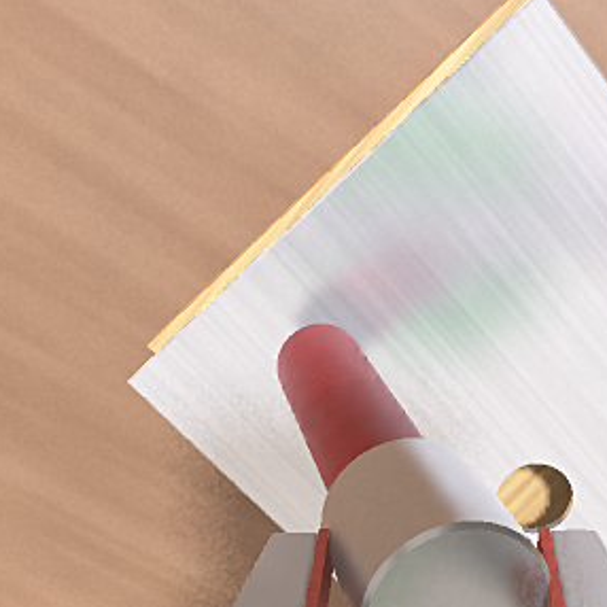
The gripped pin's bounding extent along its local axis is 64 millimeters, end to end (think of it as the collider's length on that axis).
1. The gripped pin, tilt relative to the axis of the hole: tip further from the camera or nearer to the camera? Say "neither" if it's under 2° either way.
neither
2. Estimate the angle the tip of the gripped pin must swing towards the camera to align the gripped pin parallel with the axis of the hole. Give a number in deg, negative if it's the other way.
-1
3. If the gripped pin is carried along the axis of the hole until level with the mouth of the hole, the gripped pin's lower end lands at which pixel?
(326, 345)
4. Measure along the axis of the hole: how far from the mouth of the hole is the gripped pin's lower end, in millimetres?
9.6 mm
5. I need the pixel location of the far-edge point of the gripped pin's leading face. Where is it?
(322, 406)
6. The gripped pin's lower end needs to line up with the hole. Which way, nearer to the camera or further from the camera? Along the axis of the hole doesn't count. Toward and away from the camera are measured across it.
Further
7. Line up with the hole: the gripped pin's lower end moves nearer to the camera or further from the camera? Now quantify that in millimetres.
Further, 24.7 mm
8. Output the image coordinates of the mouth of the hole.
(534, 499)
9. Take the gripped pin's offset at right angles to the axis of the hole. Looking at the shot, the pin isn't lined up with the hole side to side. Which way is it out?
Left
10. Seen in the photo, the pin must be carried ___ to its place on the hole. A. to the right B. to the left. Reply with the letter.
A
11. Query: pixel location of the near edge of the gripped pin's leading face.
(317, 323)
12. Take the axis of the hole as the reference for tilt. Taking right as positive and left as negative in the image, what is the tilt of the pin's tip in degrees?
-16°
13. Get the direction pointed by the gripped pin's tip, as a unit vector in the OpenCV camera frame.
[-0.27, -0.46, 0.85]
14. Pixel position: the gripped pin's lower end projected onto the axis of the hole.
(540, 526)
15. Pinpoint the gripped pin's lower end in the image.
(319, 366)
